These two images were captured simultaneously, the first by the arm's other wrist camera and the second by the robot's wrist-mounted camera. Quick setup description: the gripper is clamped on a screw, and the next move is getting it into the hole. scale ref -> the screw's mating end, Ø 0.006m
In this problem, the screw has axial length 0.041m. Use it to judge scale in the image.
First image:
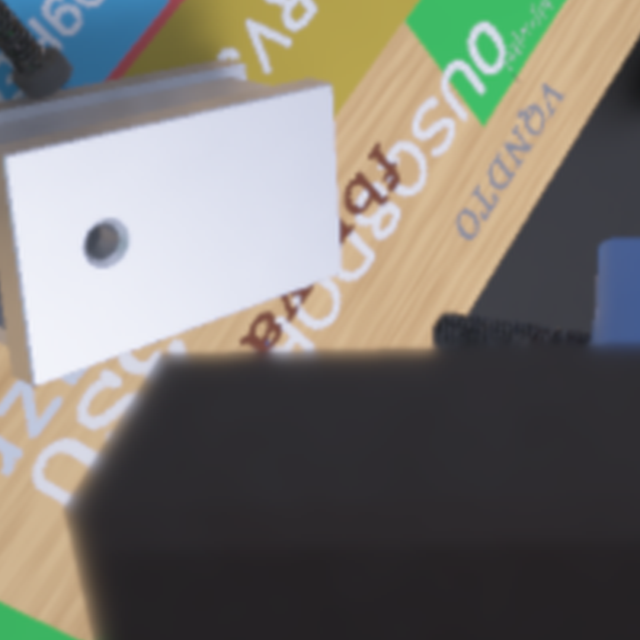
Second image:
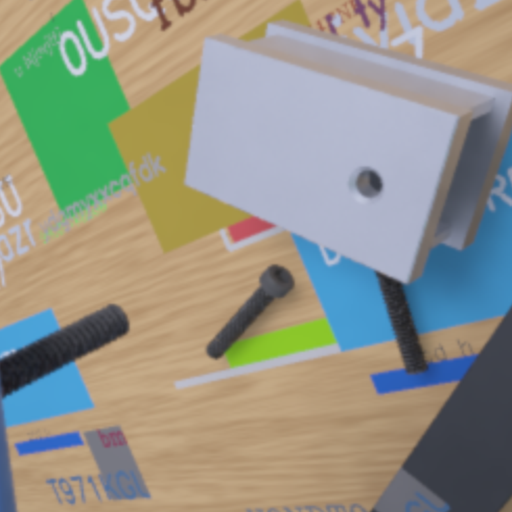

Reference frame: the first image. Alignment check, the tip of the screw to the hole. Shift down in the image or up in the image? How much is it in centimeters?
Down, 0.43 cm

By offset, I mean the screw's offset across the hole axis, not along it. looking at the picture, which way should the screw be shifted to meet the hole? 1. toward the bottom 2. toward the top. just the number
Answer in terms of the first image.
1

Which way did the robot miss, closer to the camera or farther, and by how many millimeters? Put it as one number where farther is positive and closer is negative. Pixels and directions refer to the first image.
-1.6 mm

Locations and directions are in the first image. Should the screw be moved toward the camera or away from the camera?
away from the camera
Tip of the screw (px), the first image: [444, 333]
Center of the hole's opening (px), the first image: [106, 243]
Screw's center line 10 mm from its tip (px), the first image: [506, 343]
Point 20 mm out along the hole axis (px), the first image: [182, 271]
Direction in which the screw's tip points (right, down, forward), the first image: [-0.85, -0.07, 0.52]
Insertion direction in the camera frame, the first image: [-0.81, -0.19, 0.56]
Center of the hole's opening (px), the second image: [366, 185]
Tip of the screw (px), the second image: [119, 319]
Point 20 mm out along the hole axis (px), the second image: [314, 210]
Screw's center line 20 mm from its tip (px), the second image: [20, 368]
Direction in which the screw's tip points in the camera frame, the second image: [0.78, -0.38, 0.50]
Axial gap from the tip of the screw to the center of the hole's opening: 7.49 cm
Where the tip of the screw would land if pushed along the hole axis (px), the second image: [357, 202]
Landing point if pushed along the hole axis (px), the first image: [109, 215]

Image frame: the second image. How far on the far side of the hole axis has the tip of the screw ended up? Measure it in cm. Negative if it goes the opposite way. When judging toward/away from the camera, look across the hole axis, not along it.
0.38

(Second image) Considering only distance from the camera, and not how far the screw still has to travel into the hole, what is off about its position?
It is too far from the camera

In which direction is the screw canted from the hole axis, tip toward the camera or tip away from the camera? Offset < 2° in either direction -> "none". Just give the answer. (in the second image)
Toward
